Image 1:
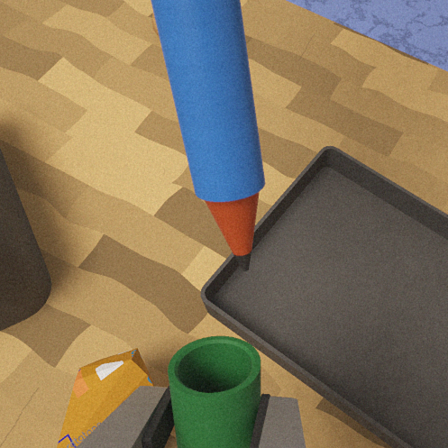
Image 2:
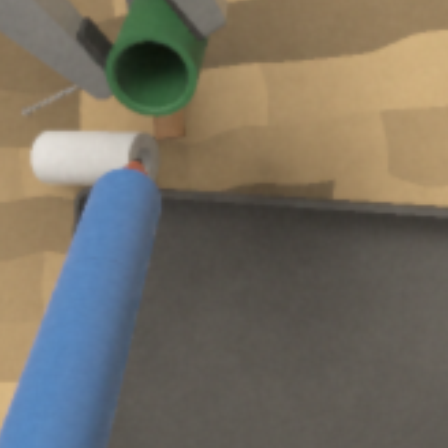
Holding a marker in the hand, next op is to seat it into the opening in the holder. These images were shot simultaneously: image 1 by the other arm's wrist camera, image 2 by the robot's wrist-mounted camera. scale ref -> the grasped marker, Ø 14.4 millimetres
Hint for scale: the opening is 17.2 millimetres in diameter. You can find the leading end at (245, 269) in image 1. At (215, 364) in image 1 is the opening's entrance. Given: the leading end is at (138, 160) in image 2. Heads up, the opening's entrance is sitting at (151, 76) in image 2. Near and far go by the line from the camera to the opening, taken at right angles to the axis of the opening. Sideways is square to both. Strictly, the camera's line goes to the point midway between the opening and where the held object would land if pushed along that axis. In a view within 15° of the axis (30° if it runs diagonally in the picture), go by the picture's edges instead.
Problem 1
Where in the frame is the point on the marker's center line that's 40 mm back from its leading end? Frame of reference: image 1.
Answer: (212, 86)
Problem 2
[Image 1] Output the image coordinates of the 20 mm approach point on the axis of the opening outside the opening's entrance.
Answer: (210, 291)
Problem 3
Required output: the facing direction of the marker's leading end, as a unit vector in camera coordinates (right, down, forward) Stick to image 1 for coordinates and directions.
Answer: [0.08, 0.85, 0.53]
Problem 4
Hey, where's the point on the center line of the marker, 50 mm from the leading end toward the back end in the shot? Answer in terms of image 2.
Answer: (104, 273)
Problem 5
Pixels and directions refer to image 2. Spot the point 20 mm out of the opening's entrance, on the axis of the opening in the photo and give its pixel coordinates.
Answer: (137, 117)
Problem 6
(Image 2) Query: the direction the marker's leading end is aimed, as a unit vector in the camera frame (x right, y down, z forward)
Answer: [-0.03, -0.43, 0.90]
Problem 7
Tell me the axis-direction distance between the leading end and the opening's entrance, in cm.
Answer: 2.1 cm
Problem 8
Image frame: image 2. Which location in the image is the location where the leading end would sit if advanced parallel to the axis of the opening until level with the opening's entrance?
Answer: (152, 114)
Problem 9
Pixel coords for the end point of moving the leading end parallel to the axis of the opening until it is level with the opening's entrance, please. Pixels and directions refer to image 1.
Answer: (246, 344)
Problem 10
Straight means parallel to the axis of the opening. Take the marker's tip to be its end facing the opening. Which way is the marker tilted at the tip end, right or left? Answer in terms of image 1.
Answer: Right
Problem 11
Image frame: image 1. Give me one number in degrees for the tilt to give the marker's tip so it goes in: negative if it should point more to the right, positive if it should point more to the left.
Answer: +8°
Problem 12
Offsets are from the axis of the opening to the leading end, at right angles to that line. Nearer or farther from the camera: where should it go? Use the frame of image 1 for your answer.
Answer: nearer
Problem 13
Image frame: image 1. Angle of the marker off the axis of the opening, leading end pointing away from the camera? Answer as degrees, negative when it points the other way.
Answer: 3
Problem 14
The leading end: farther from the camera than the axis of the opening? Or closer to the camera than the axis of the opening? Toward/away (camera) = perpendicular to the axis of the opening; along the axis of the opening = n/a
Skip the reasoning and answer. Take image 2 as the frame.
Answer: farther
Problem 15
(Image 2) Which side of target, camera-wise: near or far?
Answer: Far.
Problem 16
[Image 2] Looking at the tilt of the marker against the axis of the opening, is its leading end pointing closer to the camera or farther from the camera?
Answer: farther
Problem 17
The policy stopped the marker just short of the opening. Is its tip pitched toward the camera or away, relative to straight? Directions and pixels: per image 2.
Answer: Its tip is pitched away from the camera.
